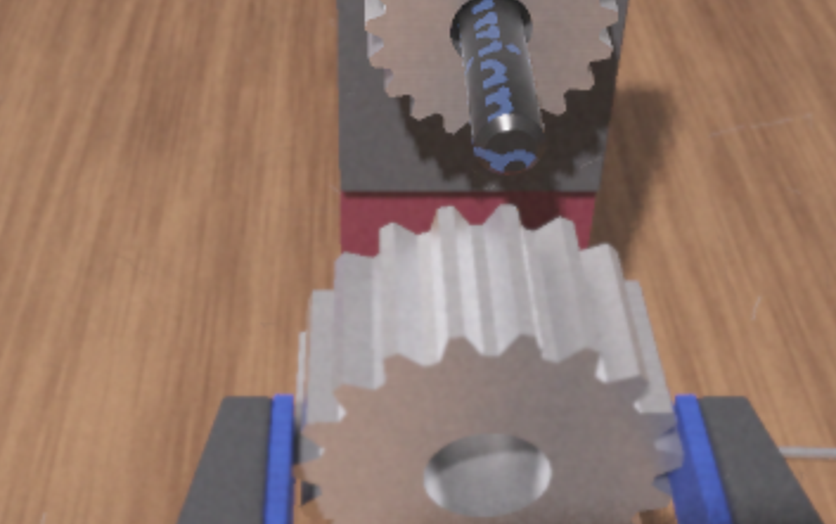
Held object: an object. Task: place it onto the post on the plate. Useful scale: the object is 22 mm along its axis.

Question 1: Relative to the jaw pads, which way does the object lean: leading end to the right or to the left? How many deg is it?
0°
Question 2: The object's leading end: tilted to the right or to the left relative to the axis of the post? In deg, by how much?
0°
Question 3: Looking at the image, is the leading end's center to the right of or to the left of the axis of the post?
Left
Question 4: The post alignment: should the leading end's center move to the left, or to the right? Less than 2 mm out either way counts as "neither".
Right
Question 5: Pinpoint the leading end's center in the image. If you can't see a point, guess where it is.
(473, 343)
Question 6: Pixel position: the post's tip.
(510, 151)
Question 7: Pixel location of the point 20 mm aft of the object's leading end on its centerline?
(485, 463)
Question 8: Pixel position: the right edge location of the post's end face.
(536, 147)
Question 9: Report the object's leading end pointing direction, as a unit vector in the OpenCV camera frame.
[0.00, -0.65, 0.76]
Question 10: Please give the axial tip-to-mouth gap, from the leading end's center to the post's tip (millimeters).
41 mm
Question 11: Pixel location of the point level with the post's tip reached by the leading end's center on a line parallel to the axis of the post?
(454, 158)
